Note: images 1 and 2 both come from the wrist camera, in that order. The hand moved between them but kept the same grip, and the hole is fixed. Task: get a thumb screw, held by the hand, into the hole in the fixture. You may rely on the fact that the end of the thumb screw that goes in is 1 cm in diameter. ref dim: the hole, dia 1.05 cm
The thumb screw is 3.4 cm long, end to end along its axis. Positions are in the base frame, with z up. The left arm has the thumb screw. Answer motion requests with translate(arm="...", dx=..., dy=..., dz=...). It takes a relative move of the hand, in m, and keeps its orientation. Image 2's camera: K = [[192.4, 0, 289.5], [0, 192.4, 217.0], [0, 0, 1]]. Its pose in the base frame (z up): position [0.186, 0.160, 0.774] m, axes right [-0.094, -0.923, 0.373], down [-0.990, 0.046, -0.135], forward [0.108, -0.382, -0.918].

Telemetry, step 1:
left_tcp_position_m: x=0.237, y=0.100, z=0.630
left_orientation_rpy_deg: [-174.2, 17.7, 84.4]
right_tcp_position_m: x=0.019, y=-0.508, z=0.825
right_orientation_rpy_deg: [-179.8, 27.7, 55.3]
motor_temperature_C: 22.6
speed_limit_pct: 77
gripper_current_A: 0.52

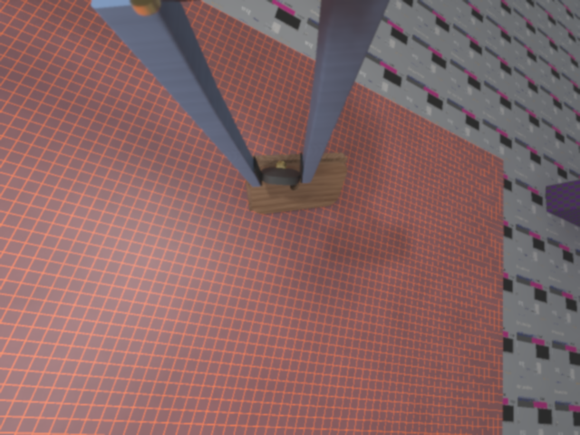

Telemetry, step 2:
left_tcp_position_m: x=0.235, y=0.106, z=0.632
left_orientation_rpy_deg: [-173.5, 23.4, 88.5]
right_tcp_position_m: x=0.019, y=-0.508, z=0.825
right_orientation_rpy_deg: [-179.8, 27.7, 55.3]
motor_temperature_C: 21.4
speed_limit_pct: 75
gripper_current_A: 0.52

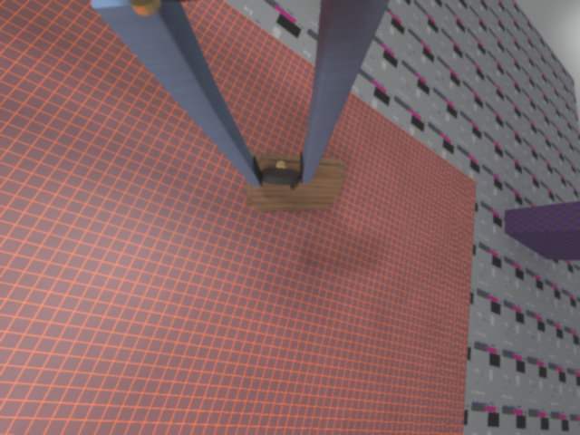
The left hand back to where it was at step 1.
translate(arm="left", dx=0.002, dy=-0.006, dz=-0.002)
